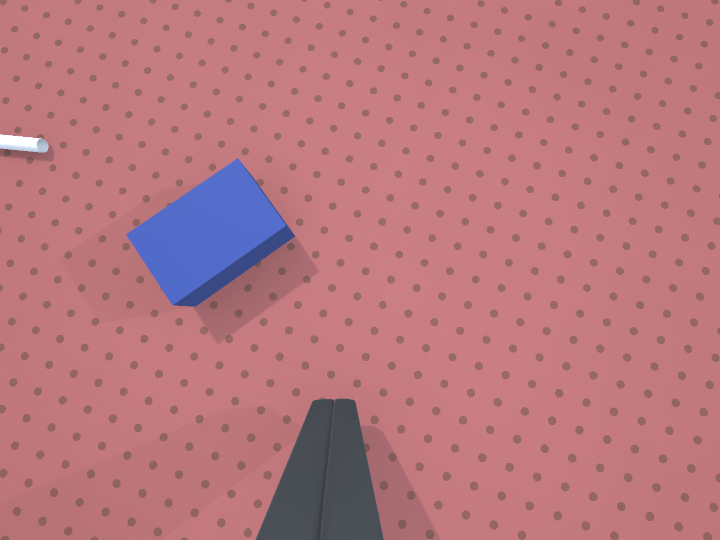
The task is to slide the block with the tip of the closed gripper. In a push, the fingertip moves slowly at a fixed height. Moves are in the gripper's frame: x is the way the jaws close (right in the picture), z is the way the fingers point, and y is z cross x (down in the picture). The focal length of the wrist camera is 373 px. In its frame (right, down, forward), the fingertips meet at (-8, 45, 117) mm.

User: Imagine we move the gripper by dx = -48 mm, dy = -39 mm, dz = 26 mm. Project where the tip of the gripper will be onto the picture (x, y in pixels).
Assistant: (188, 268)

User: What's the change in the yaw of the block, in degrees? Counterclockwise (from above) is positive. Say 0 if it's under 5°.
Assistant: -29
